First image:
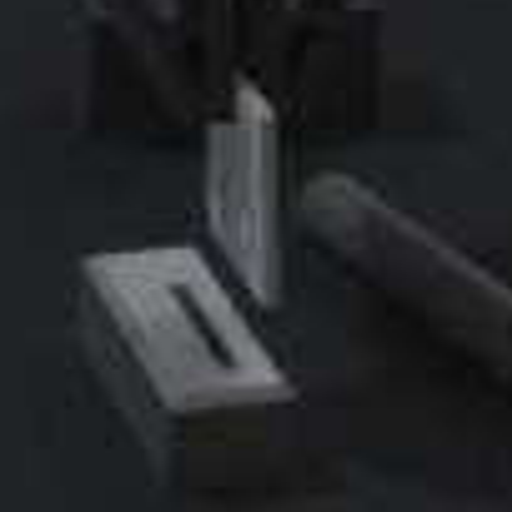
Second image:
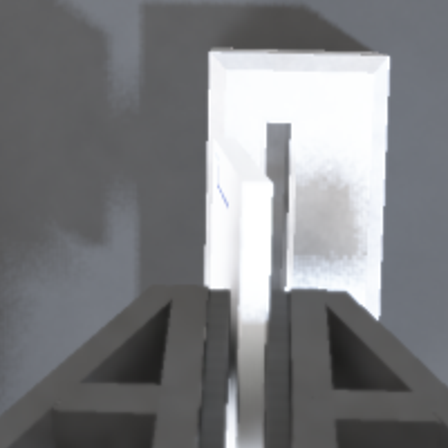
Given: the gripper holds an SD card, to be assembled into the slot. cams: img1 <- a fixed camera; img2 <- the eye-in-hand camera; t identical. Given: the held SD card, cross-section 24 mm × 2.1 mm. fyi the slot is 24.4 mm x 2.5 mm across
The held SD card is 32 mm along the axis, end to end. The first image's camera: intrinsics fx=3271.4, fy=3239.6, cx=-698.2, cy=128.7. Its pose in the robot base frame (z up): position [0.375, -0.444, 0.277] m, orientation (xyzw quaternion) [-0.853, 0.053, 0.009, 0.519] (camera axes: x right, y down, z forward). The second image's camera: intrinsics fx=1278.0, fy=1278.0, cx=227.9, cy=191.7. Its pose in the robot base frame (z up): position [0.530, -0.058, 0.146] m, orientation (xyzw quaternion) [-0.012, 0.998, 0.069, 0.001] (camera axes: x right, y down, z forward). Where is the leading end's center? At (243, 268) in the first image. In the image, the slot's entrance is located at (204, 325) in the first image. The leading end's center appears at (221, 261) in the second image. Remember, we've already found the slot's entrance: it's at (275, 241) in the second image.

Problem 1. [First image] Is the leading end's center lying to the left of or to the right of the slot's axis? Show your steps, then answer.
Leading end at (243, 268), slot at (204, 325)
Gap along the axis ≈ 9.0 mm
Pushed straight in, it lands at (239, 320)
Its miss has a component of 34.4 px right
Scale that way ≈ 6.96 px/mm
Offset = 34.4 / 6.96 = 4.9 mm
So: right
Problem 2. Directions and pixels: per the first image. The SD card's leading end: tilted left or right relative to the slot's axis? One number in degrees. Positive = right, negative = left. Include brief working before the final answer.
Leading end at (243, 268)
30 mm back along its center line: (239, 92)
If it were straight, that would be at (256, 90)
The difference has a component of 16.3 px left
At about 7.22 px/mm, that's 16.3 / 7.22 = 2.3 mm
Its back end leans asin(2.3 / 30) = 4° that way, so its leading end points right
So: +4
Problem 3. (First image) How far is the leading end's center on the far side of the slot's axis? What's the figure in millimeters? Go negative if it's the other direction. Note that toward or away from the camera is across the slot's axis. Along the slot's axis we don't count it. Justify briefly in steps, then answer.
Leading end at (243, 268), slot at (204, 325)
Gap along the axis ≈ 9.0 mm
Pushed straight in, it lands at (239, 320)
Its miss has a component of 8.2 px to the far side
Scale that way ≈ 3.4 px/mm
Offset = 8.2 / 3.4 = 2.4 mm
So: +2.4
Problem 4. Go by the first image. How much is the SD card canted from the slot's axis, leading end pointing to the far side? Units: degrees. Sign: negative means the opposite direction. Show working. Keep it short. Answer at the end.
Leading end at (243, 268)
30 mm back along its center line: (239, 92)
If it were straight, that would be at (256, 90)
The difference has a component of 2.3 px to the near side
At about 3.11 px/mm, that's 2.3 / 3.11 = 0.7 mm
Its back end leans asin(0.7 / 30) = 1° that way, so its leading end points to the far side
So: +1
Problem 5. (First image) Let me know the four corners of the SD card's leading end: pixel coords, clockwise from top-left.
(210, 231), (223, 228), (278, 307), (264, 309)
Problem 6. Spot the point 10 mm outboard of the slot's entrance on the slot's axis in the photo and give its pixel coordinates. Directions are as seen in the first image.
(208, 268)
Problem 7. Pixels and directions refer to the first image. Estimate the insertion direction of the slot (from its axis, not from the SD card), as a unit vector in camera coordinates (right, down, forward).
[0.07, 0.88, 0.46]
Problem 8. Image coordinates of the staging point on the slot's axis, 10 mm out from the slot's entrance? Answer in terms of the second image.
(279, 259)
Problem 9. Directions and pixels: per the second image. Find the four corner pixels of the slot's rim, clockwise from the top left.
(266, 123), (291, 123), (284, 356), (260, 356)
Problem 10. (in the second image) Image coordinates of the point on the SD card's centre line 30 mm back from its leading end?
(250, 342)
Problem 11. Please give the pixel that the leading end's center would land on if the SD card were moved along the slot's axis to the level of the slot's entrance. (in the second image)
(222, 245)
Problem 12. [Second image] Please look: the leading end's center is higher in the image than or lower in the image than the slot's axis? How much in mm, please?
lower, 0.4 mm
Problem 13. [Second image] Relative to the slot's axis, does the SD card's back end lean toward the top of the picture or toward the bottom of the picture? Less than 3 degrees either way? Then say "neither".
neither
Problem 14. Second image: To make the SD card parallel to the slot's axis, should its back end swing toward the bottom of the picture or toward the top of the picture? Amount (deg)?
0 degrees
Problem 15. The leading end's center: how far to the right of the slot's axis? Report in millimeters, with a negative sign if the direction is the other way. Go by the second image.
-5.5
